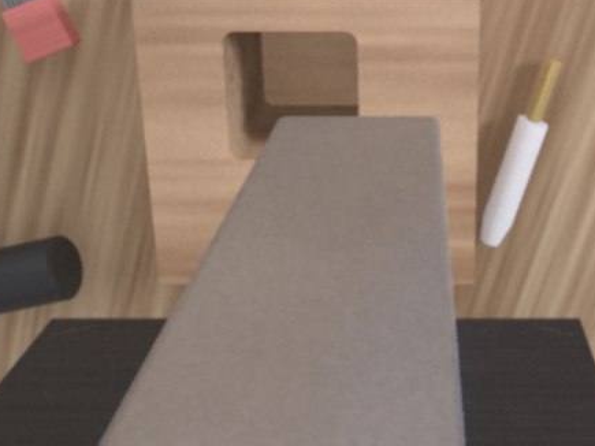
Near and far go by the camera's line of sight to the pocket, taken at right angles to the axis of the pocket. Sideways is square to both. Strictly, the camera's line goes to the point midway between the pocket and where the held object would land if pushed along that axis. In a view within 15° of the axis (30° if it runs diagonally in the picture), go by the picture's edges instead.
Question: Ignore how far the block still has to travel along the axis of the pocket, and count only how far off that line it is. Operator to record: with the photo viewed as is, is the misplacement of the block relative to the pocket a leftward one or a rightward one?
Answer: Rightward
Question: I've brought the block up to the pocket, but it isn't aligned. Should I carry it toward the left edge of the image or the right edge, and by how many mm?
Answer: The left edge, 18 mm
